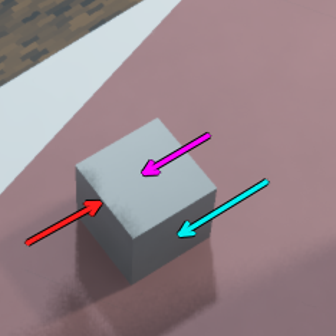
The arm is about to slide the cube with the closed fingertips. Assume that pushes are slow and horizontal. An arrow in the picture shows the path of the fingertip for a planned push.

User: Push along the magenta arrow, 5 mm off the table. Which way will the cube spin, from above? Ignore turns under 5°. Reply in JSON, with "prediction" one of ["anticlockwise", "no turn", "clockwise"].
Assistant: {"prediction": "anticlockwise"}
